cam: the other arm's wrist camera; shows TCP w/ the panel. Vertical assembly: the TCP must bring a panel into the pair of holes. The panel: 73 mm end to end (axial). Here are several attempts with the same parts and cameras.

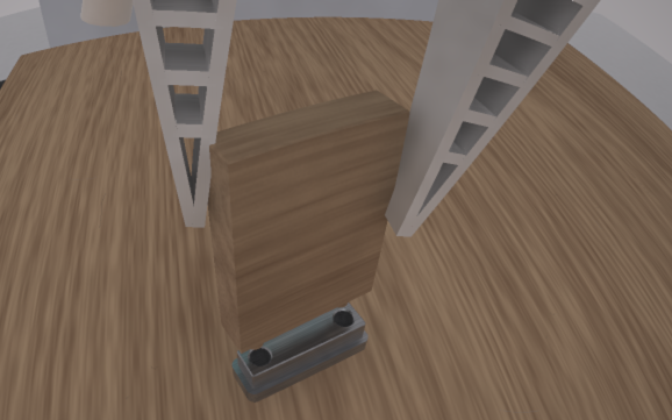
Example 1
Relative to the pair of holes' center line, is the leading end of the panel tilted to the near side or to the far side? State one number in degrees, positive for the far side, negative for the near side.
0

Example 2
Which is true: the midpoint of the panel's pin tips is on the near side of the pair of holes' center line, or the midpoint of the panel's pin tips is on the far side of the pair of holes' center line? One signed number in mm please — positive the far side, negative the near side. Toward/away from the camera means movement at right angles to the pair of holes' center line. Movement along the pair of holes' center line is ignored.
1.0

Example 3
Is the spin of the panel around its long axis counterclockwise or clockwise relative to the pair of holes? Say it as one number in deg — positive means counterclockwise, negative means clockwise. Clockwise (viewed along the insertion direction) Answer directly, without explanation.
2

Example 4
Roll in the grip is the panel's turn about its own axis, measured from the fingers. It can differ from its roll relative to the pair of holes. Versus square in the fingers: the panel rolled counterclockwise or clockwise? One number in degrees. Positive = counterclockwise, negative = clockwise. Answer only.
22

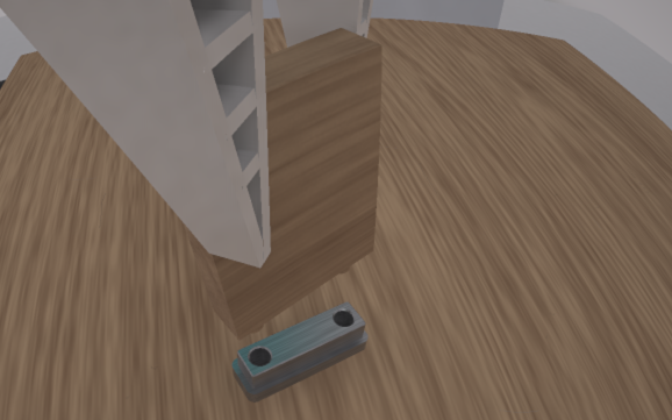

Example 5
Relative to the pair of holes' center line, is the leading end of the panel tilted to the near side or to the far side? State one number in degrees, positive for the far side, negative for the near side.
5

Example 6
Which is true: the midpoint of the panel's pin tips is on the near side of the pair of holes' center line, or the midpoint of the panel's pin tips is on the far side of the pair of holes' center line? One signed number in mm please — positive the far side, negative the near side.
-1.7

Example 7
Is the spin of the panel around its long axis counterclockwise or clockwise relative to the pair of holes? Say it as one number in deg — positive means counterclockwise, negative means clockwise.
7

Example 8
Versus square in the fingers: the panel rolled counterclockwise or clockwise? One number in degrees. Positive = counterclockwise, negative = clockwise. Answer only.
-28

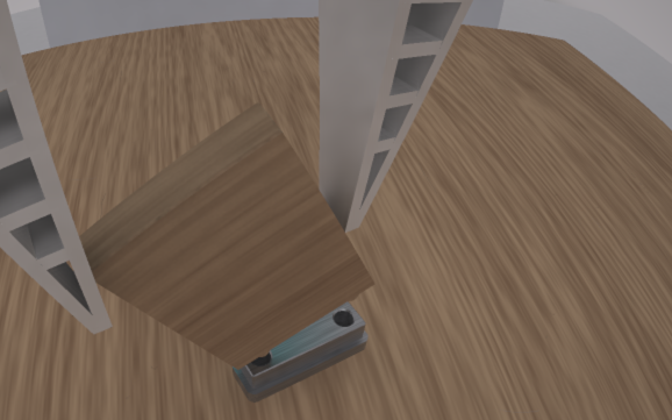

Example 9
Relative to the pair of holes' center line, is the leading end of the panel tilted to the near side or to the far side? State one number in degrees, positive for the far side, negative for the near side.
17

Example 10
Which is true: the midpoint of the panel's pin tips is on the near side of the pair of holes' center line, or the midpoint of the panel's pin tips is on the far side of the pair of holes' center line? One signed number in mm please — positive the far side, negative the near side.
-2.5

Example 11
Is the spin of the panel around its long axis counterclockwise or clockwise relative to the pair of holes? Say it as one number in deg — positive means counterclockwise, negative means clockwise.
-8

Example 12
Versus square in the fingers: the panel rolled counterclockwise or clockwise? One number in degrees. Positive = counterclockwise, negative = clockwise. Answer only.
-9

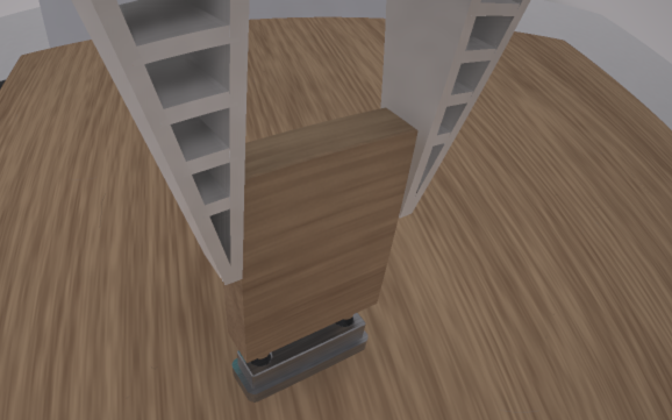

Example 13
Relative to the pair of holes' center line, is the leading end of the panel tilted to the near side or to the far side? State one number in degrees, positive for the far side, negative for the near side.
0

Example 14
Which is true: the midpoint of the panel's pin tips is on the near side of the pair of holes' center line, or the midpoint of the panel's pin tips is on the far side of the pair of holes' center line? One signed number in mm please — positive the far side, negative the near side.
0.0

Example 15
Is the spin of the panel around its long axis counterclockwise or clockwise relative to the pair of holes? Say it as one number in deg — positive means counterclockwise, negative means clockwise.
0

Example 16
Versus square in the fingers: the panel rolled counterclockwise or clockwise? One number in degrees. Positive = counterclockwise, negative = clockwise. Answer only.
0

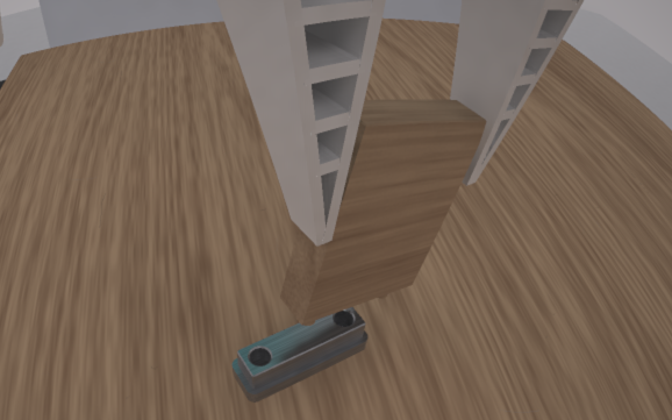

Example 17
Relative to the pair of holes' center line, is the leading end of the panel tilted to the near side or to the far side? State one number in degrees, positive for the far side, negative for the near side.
-6

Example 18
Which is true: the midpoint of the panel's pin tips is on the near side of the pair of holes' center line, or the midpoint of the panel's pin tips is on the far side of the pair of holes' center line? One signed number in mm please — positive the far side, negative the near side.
11.7

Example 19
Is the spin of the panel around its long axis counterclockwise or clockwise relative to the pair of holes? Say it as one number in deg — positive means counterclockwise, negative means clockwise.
2

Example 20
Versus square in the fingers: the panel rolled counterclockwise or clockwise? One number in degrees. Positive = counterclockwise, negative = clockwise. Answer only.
0

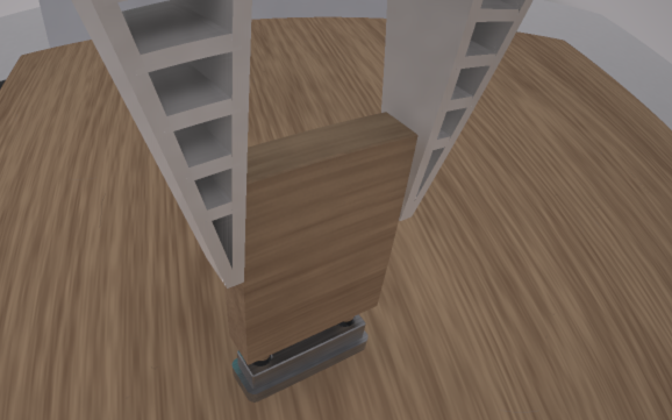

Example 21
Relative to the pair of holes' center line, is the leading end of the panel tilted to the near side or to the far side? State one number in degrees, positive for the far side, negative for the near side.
0

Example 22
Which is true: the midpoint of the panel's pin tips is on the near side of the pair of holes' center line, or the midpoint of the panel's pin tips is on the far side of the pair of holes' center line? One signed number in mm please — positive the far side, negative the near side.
0.2

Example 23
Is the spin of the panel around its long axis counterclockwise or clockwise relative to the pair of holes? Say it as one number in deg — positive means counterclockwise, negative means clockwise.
0

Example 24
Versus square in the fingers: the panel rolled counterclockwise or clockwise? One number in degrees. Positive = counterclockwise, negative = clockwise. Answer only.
0

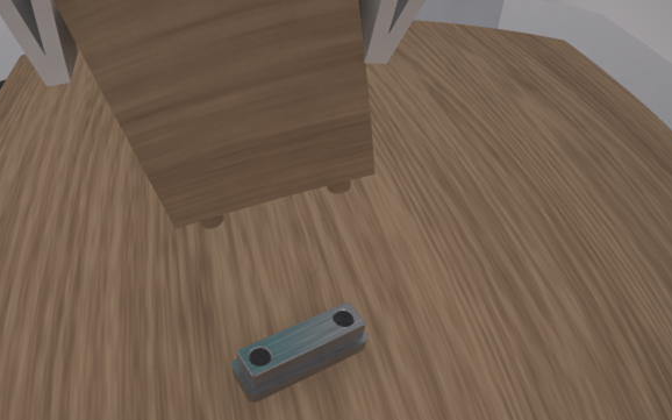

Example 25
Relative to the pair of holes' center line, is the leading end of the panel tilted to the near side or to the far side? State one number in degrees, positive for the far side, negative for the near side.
8

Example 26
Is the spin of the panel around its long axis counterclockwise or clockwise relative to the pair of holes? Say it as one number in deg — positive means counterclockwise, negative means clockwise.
-19

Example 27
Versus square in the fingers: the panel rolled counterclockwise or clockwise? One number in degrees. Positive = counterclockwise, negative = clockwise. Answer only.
1

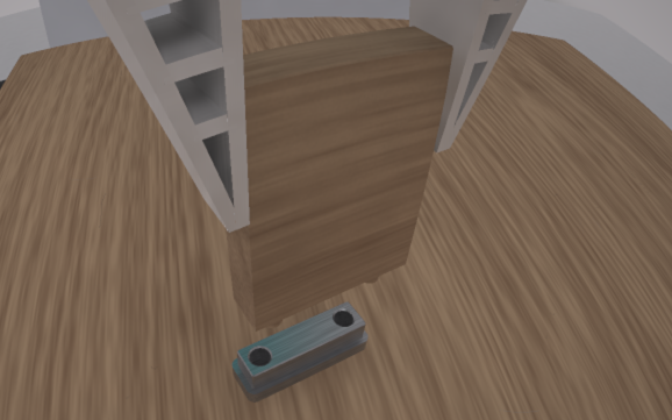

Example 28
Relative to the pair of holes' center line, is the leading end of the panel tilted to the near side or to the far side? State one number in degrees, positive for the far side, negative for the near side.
1

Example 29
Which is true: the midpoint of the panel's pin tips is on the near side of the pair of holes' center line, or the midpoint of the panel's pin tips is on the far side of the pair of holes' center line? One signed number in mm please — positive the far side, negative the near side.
-5.7

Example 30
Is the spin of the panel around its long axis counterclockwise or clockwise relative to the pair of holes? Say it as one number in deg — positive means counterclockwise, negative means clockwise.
0

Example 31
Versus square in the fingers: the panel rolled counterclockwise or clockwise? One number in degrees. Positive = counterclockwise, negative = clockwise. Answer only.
0
